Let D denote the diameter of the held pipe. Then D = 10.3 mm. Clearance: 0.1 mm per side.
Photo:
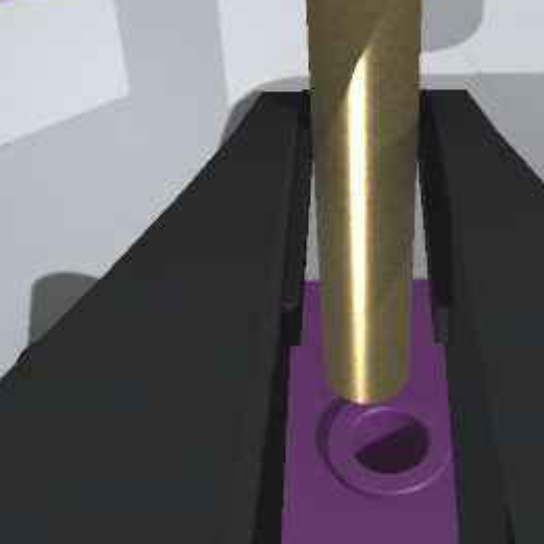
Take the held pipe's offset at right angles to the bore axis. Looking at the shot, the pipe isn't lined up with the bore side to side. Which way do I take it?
Right
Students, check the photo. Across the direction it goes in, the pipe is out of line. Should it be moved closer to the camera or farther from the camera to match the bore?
Farther
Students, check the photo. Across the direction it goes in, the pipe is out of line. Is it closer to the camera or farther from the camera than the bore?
Closer
